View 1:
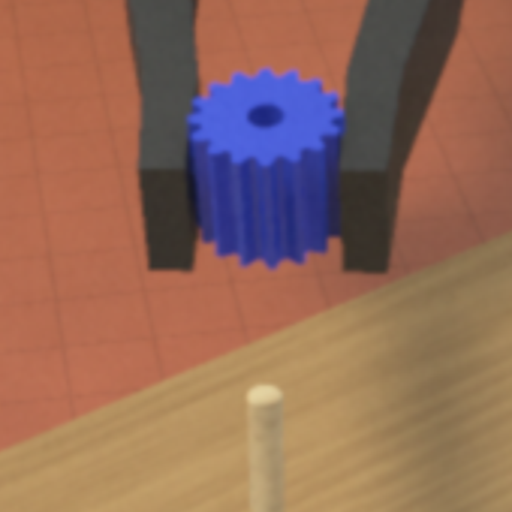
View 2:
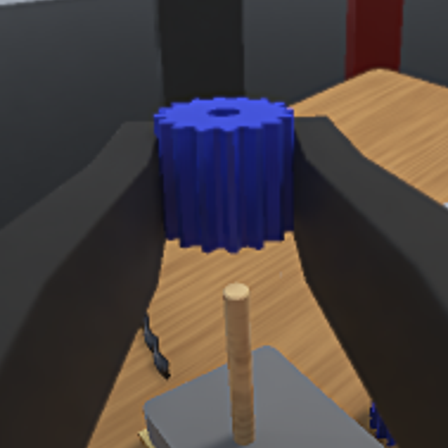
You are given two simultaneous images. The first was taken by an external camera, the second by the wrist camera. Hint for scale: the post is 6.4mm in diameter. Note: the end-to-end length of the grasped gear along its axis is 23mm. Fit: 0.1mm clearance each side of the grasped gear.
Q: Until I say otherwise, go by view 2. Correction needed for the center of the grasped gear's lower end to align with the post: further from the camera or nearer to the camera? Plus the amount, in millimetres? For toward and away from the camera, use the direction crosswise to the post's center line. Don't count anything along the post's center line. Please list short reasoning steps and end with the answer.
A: View 2: lower end at [227, 225], post at [236, 289]
View 1: lower end at [271, 219], post at [264, 393]
Let g be the gap along the axis, d the offset away from view 2's camera, and s the offset to the right in view 2
s ≈ -1.1 mm
In view 2 it looks 13.0 mm out along the axis: 0.77 g + 0.64 d = 13.0
In view 1 it looks 30.9 mm out along the axis: 0.83 g - 0.55 d + 0.05 s = 30.9
Solving: g = 28.2 mm, d = -13.7 mm
Final answer: 13.7 mm further
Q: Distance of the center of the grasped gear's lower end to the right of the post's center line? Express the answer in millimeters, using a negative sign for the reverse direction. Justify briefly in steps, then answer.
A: Lower end at [227, 225], post at [236, 289]
Gap along the axis ≈ 28.1 mm
Pushed straight on, it lands at [233, 328]
Its miss has a component of 4.6 px to the left
Scale that way ≈ 4.31 px/mm
Offset = 4.6 / 4.31 = 1.1 mm
Final answer: -1.1
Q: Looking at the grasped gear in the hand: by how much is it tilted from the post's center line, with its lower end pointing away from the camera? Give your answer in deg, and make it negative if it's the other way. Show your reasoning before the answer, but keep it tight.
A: If it were straight, the grasped gear would be seen about 56° from end-on
It's seen about 67° from end-on
Its top leans 67 - 56 = 11° further from the camera, so its lower end points nearer to the camera
Final answer: -11
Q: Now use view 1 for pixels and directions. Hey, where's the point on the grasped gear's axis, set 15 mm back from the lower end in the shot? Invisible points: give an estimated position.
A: [267, 153]
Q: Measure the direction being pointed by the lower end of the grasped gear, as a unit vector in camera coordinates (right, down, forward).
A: [0.05, 0.70, 0.71]
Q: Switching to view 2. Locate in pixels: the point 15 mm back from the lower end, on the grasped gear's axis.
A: [225, 153]
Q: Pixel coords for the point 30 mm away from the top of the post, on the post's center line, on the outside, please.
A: [231, 182]
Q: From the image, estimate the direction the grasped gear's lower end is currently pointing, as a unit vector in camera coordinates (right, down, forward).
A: [0.02, 0.97, 0.23]
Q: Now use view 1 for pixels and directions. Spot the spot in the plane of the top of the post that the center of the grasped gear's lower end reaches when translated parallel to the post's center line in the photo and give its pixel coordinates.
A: [275, 352]
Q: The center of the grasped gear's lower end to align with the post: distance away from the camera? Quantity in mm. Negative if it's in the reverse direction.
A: -13.5
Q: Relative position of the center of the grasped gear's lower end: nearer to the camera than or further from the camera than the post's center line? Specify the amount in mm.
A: 13.5 mm further
